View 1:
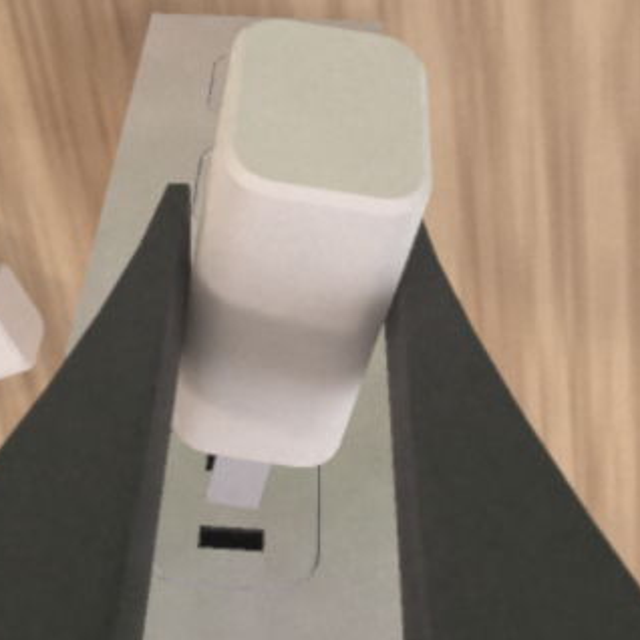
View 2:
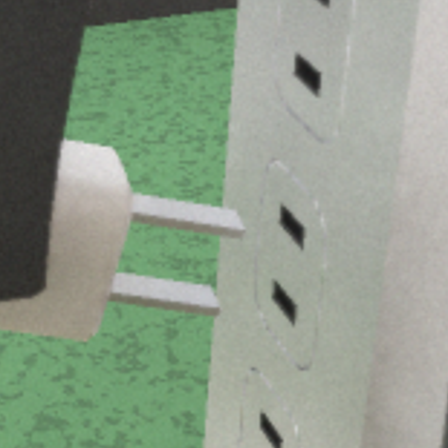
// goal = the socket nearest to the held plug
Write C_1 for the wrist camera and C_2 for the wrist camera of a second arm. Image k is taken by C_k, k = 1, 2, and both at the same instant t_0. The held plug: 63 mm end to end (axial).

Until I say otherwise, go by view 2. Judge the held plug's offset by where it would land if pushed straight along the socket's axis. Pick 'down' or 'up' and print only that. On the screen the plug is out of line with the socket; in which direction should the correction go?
down
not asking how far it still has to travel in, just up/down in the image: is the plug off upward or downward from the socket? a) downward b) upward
b
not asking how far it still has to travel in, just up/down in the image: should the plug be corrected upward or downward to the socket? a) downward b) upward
a
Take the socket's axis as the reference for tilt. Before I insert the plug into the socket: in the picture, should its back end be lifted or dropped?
Dropped
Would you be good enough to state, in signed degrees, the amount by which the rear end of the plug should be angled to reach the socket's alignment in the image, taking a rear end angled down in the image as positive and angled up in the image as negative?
+15°
